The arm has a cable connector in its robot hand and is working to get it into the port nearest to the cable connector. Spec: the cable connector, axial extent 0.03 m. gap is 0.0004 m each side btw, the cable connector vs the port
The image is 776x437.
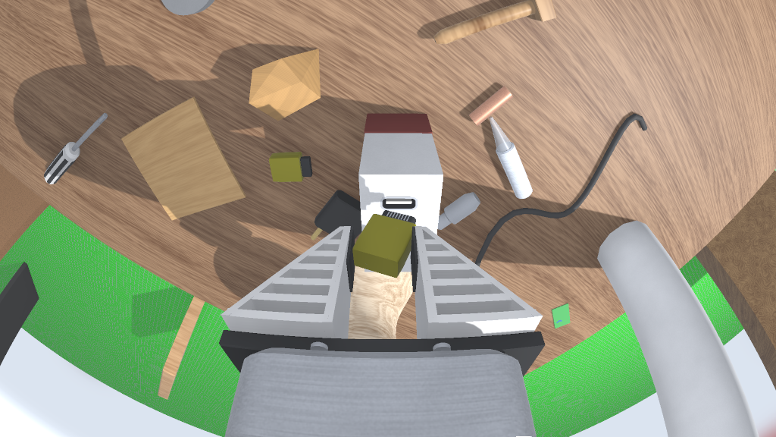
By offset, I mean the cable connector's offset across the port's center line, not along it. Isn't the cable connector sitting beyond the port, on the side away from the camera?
No
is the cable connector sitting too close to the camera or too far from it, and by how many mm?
too close to the camera, 1 mm
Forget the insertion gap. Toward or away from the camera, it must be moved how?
Away from the camera
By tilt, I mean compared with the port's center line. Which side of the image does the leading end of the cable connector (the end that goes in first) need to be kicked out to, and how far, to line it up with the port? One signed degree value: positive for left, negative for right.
21.4°
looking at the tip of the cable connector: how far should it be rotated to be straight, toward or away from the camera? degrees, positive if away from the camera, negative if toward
+3.3°
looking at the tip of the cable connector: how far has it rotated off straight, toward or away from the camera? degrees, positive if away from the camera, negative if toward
-3.3°
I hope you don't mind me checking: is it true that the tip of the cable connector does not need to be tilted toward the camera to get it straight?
Yes
